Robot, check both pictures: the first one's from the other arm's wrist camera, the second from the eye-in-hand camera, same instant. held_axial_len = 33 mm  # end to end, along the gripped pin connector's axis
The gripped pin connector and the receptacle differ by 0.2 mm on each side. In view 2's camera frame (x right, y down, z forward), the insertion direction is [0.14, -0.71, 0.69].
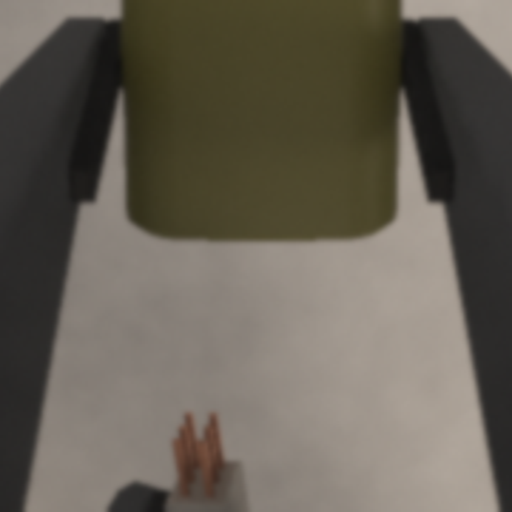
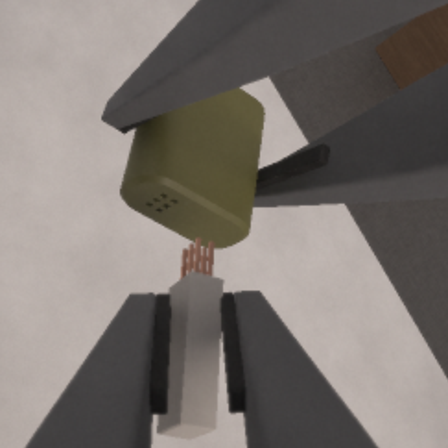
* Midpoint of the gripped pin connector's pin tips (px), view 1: (194, 427)
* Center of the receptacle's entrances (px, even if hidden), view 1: (203, 217)
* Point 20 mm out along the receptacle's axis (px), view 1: (206, 373)
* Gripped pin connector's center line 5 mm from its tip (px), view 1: (201, 466)
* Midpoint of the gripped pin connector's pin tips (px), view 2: (198, 246)
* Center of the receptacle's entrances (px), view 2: (161, 203)
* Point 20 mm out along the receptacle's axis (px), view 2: (142, 291)
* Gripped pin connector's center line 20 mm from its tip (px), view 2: (190, 354)
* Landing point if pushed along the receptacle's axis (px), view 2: (211, 170)
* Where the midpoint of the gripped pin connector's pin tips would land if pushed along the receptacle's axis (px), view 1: (191, 287)
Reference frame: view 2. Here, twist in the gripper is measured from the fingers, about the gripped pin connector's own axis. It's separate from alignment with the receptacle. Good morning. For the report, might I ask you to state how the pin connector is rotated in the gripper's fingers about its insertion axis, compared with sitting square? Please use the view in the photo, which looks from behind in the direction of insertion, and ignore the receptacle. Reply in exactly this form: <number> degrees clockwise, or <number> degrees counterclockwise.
28 degrees clockwise
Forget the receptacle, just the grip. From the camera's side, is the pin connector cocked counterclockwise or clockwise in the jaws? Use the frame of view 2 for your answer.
clockwise
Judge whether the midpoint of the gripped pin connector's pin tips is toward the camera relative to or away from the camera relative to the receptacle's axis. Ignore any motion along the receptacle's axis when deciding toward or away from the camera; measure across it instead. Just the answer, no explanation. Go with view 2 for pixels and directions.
Toward
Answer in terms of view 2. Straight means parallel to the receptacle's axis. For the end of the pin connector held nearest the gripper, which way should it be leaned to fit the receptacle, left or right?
left
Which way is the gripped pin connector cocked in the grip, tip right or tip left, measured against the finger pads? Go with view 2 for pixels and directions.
Right
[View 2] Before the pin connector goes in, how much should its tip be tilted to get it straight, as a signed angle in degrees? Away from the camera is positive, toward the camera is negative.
+3°
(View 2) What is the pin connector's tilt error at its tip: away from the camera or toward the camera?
The tip is off by 3° toward the camera.
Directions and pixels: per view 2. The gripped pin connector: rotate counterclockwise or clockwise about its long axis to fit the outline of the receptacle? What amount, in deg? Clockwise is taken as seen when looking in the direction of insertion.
10 degrees clockwise
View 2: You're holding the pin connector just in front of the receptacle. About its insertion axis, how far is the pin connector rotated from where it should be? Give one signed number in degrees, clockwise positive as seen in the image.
-10°
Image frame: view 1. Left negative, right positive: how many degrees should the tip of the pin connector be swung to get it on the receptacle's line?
6°
